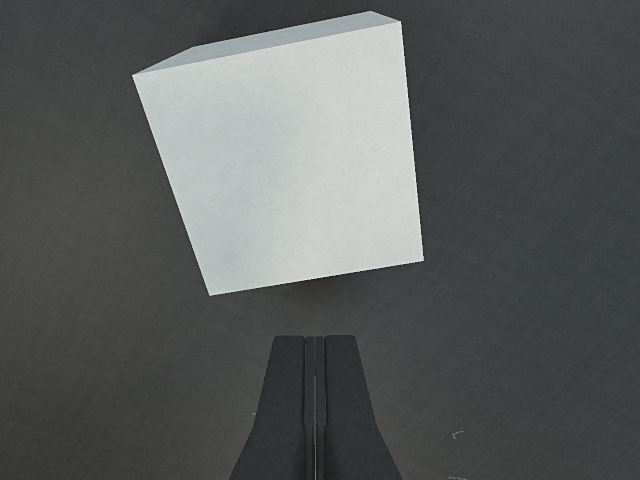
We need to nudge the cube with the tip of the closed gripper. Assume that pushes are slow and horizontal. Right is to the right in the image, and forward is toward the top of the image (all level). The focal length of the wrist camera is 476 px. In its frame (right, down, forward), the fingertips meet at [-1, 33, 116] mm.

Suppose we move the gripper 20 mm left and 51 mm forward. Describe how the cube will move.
It slides, and turns clockwise by about 40° (seen from above).

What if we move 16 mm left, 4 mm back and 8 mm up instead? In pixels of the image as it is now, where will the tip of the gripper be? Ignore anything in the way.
[245, 411]
